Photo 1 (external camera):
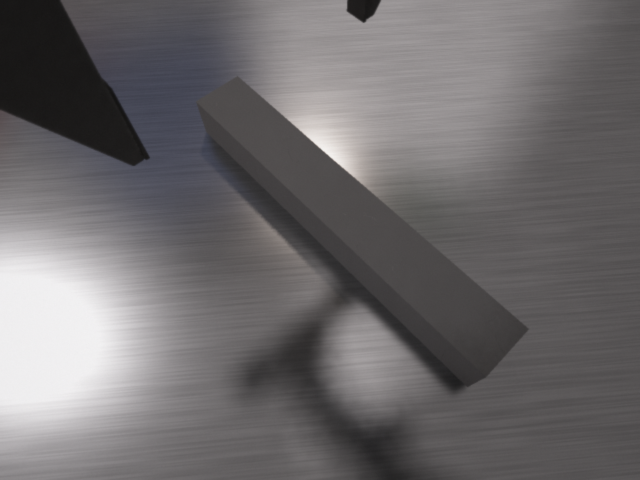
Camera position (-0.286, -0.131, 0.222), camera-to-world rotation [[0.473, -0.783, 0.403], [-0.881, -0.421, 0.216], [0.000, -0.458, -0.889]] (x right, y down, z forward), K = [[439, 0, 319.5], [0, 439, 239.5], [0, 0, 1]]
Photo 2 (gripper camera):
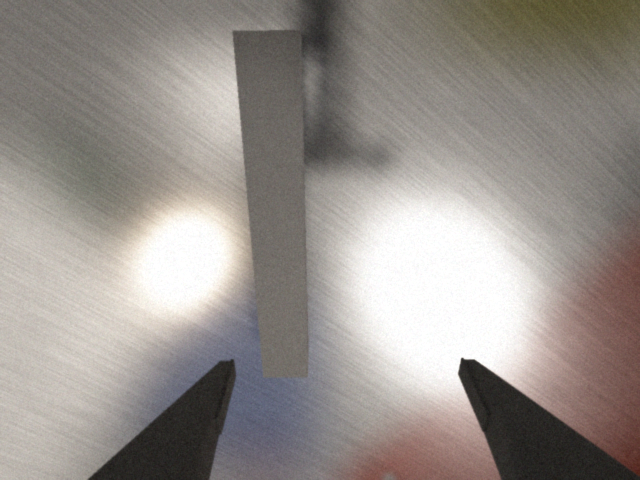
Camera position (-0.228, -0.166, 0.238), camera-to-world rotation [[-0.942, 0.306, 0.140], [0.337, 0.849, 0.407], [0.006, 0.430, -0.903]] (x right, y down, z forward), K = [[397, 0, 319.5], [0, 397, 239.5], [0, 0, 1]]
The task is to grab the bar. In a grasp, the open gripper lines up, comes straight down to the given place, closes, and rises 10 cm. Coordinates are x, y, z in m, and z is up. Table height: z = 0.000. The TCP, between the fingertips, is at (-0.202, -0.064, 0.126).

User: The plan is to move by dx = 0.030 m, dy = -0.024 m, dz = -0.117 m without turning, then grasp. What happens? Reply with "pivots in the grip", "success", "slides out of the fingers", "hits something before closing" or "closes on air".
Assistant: success

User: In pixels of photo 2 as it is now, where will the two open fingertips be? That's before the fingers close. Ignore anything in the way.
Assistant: (209, 216) and (342, 216)

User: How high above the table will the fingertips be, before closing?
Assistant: 0.009 m

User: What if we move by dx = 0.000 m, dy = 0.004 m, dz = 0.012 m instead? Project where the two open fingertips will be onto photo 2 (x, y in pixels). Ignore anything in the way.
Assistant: (233, 401) and (472, 399)
